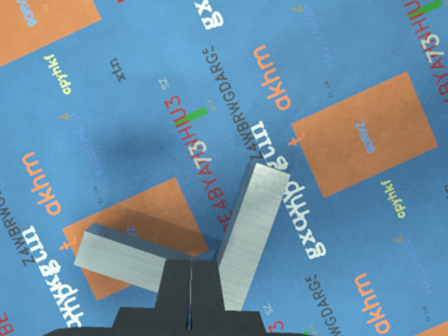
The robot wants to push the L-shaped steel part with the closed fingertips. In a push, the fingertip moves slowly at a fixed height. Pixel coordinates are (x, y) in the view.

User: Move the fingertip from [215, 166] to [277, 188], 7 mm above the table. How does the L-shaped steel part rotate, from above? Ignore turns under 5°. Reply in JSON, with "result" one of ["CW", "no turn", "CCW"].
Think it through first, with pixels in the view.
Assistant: In the view, it goes mostly right.
The center of mass is at [198, 249].
The push's line passes above the center of mass.
Pushing right, above the center of mass, turns it clockwise.
Answer: {"result": "CW"}
